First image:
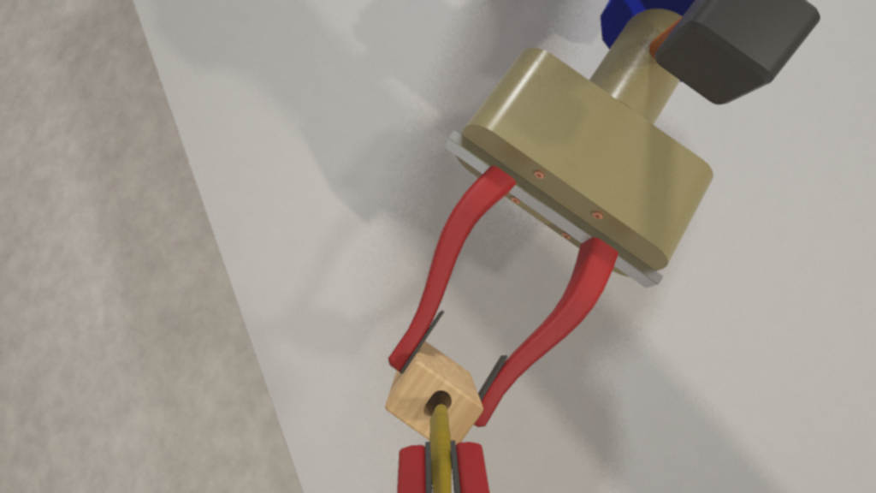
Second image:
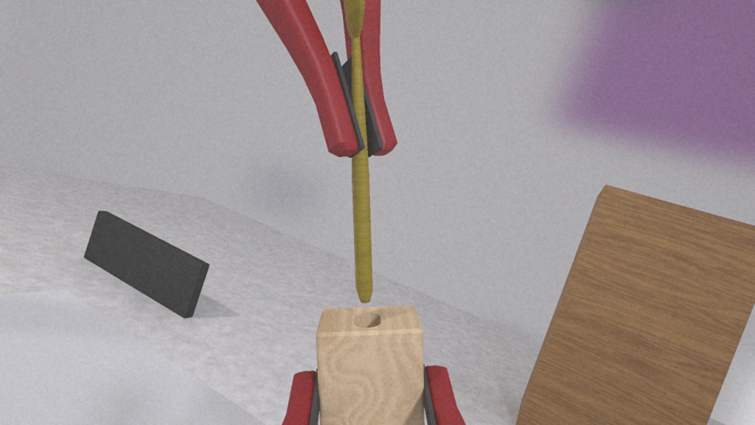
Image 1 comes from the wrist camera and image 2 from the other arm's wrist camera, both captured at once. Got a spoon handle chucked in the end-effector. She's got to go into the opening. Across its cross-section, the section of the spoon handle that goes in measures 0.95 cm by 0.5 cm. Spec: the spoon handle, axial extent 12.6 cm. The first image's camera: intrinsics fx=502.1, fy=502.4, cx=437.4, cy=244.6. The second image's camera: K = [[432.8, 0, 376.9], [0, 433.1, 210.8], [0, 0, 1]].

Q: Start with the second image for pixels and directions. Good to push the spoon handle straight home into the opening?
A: Not yet. Turn the spoon handle 10° clockwise, as seen from its back end. Then push it straight in.
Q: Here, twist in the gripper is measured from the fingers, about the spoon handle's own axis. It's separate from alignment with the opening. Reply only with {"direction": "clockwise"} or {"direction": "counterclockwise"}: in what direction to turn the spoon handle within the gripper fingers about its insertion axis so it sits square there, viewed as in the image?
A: {"direction": "counterclockwise"}
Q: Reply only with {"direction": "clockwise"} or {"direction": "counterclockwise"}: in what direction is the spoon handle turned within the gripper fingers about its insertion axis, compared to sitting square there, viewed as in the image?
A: {"direction": "clockwise"}
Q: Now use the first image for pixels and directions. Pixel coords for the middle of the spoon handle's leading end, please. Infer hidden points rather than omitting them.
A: [438, 413]
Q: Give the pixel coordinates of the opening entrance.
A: [437, 405]
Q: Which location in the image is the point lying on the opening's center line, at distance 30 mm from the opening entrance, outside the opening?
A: [438, 430]
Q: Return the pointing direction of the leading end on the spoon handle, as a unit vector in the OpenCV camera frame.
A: [-0.01, 0.04, 1.00]
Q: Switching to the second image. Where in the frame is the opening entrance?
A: [367, 319]
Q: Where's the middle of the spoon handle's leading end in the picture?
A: [364, 300]
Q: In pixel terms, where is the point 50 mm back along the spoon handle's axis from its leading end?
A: [359, 150]
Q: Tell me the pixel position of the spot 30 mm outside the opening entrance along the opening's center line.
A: [364, 232]
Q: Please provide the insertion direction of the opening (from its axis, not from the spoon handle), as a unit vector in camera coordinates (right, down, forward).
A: [0.03, 0.99, 0.12]
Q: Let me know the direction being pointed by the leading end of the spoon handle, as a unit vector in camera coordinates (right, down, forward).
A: [0.03, 0.99, 0.12]
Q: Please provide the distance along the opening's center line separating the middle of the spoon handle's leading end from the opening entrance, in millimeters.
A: 6.6 mm
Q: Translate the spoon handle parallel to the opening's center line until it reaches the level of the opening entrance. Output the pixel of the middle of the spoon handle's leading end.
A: [365, 319]
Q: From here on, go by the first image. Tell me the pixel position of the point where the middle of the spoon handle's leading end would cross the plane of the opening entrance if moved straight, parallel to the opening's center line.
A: [438, 408]
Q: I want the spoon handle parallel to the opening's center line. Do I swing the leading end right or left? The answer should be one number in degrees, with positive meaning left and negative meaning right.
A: 0
